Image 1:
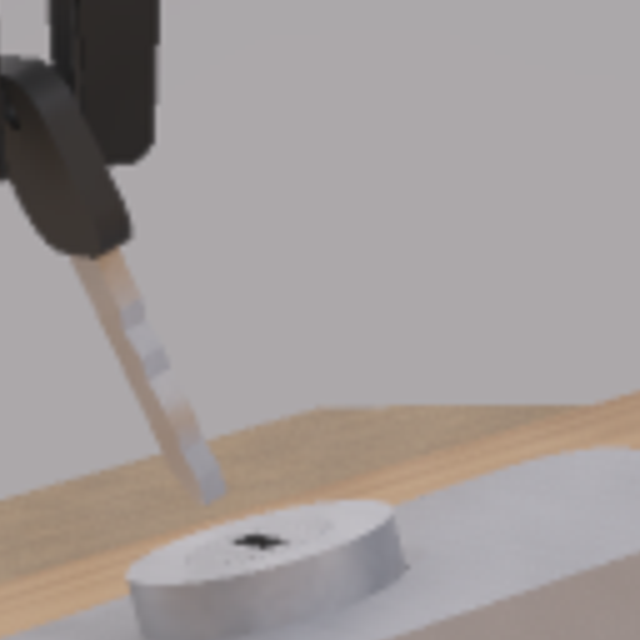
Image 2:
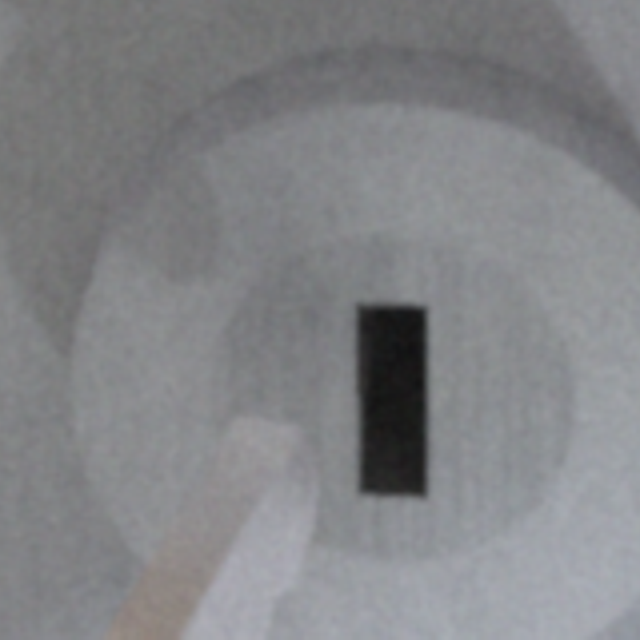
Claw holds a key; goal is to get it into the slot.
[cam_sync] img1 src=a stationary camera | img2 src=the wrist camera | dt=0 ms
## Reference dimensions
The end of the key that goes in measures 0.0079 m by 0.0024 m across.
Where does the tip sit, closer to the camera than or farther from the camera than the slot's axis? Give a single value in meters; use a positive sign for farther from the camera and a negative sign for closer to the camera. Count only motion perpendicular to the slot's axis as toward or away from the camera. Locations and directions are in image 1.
-0.0018
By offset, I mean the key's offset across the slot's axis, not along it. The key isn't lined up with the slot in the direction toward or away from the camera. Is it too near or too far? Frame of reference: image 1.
Too near
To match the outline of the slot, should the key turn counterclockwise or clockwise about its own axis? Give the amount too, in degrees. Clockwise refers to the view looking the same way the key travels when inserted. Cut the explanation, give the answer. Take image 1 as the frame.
3° counterclockwise
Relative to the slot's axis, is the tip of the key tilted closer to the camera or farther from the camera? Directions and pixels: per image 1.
Farther
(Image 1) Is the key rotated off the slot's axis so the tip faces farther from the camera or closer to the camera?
Farther
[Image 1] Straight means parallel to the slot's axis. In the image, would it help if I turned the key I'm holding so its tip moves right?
No
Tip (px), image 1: (211, 497)
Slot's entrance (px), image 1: (259, 541)
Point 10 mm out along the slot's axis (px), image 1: (233, 436)
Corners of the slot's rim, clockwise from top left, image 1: (227, 542), (253, 533), (291, 541), (264, 550)
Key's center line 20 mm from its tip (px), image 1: (118, 302)
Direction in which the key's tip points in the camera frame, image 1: [0.40, 0.89, 0.22]
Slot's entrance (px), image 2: (392, 400)
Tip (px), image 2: (288, 478)
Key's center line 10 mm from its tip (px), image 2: (211, 616)
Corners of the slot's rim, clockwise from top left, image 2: (356, 302), (427, 304), (428, 497), (357, 494)
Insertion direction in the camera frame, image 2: [0.15, -0.28, 0.95]
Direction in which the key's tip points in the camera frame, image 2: [0.35, -0.26, 0.90]
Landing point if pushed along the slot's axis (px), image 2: (297, 408)
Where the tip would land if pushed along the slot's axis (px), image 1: (226, 554)
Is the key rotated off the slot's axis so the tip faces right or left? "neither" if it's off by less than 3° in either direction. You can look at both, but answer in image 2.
Right
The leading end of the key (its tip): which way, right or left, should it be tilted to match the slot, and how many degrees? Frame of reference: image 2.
Left, 12°
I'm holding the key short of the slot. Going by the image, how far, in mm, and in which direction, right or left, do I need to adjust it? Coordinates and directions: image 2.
3.6 mm, right
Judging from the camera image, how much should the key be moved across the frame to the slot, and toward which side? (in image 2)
3.6 mm toward the right
